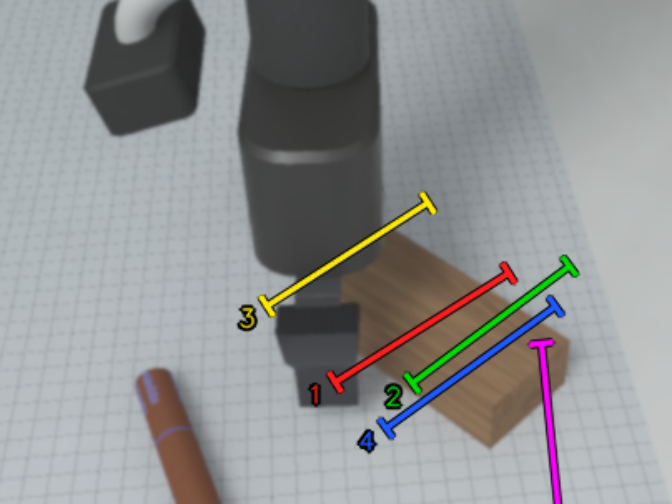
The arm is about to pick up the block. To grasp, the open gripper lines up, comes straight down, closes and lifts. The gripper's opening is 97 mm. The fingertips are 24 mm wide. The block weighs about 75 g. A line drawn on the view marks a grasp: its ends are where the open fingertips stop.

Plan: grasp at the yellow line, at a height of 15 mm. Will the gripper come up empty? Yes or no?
Yes
